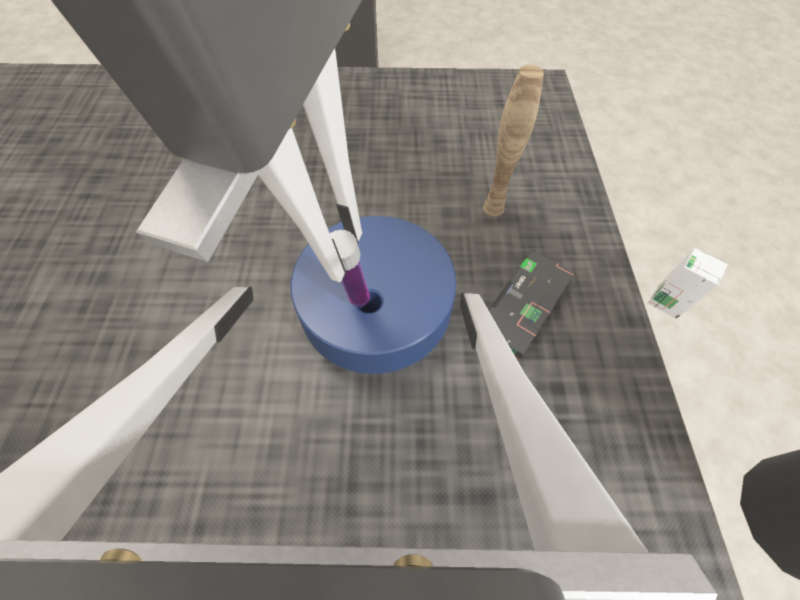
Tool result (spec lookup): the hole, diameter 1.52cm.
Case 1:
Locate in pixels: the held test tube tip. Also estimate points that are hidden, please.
(359, 297)

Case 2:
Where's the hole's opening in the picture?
(369, 301)

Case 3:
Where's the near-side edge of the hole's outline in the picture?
(370, 311)

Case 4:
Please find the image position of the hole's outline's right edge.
(381, 299)

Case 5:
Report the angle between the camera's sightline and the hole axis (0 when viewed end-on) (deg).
31

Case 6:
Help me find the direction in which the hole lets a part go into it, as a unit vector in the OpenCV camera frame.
[-0.01, 0.51, 0.86]

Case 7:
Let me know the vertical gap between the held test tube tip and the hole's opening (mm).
5

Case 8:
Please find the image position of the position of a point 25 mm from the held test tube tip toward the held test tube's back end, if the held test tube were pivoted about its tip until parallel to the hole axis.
(355, 273)

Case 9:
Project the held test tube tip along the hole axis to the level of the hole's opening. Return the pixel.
(360, 302)

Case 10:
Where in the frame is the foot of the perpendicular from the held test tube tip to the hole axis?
(368, 296)

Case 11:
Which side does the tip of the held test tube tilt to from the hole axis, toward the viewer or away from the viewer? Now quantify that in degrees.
8° away

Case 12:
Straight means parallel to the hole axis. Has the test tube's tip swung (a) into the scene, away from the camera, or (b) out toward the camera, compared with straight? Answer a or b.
a

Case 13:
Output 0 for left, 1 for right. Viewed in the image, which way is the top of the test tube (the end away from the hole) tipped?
0
